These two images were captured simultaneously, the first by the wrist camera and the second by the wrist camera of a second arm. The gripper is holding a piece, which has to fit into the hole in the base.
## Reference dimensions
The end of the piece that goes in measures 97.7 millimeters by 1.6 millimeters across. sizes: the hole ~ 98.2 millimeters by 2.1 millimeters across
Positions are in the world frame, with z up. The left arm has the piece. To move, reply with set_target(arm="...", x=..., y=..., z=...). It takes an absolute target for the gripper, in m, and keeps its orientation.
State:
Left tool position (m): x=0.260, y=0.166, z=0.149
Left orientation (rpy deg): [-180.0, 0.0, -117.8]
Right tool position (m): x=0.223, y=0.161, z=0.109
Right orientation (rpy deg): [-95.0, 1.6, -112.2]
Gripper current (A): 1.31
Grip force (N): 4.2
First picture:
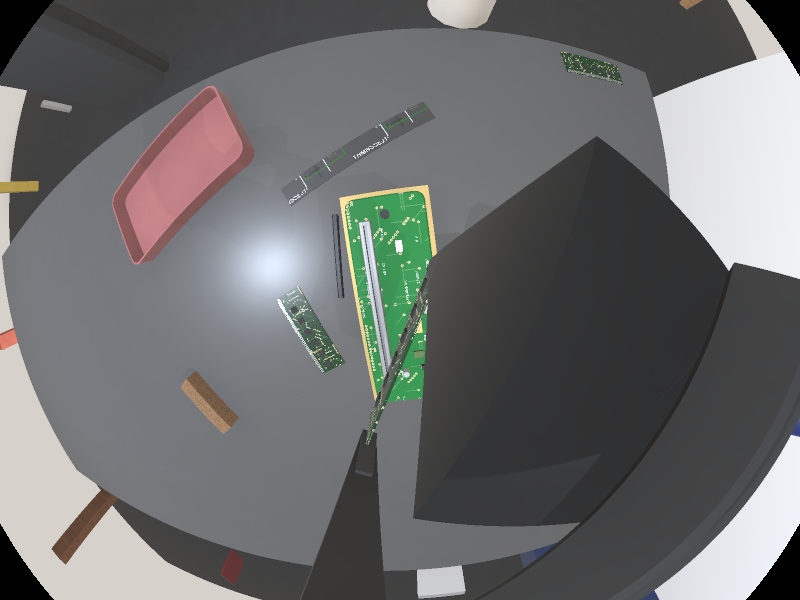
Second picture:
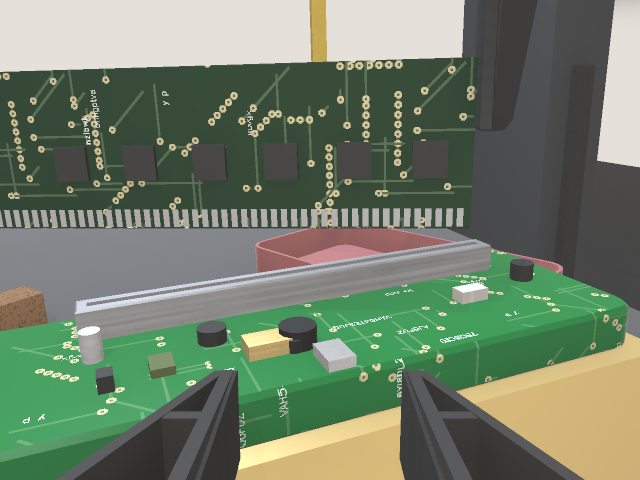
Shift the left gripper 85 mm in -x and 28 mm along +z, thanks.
set_target(arm="left", x=0.175, y=0.166, z=0.177)
